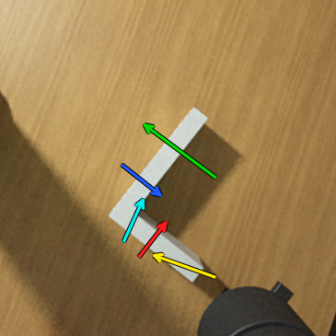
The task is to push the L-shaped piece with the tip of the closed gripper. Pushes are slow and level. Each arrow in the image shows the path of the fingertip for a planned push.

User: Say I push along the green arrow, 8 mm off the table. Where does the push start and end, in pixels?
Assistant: From (214, 177) to (145, 125)

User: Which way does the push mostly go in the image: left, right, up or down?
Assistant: left

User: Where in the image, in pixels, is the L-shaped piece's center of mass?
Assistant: (159, 195)

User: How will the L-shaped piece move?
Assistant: It slides, and turns counterclockwise by about 35° (seen from above).
